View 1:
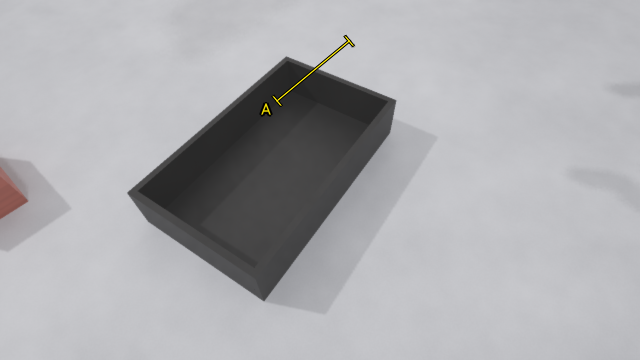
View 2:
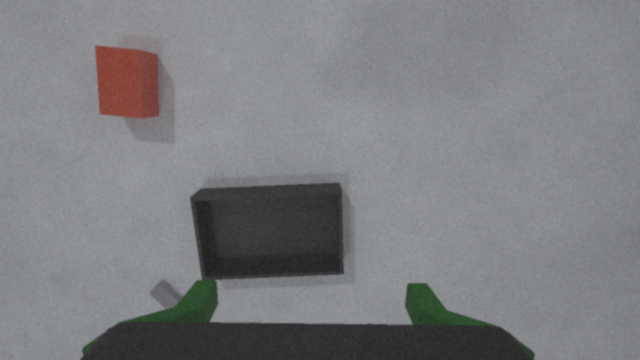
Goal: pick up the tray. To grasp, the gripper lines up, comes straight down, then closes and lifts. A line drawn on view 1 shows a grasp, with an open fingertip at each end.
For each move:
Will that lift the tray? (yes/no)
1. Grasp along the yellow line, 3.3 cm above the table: no
